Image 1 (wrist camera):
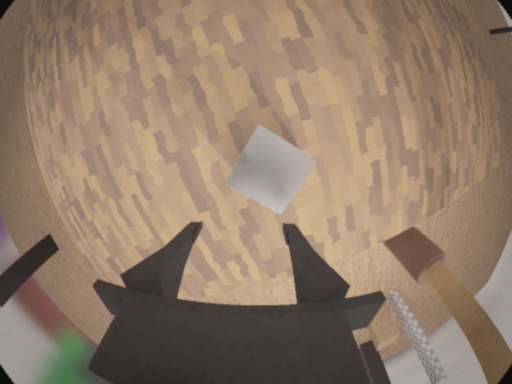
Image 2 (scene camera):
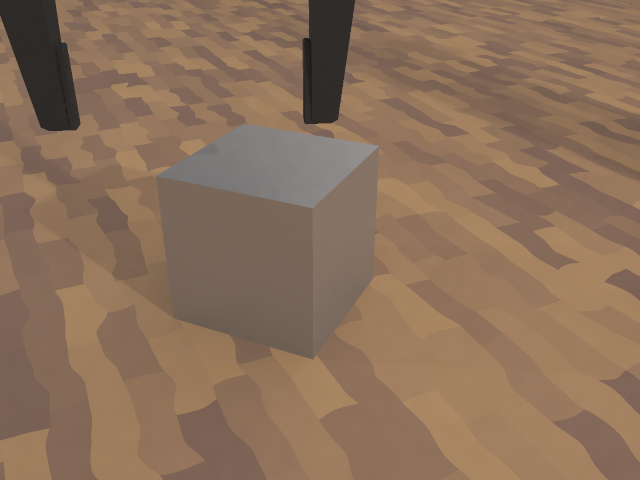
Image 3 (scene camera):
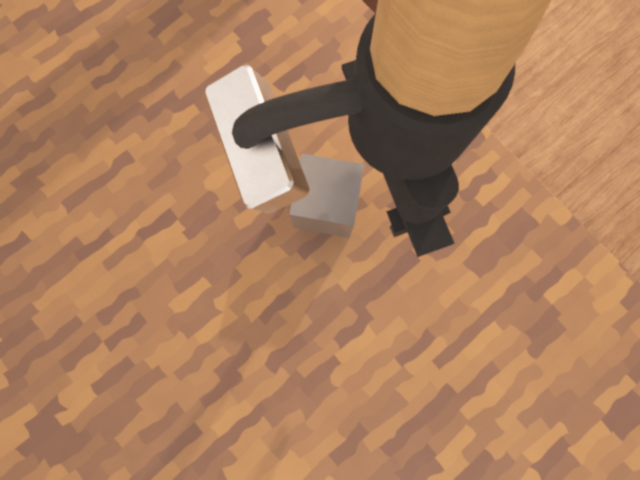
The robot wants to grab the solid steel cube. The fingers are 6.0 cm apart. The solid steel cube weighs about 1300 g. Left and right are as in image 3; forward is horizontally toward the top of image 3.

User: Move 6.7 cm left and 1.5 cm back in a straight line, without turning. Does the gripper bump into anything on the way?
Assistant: No.
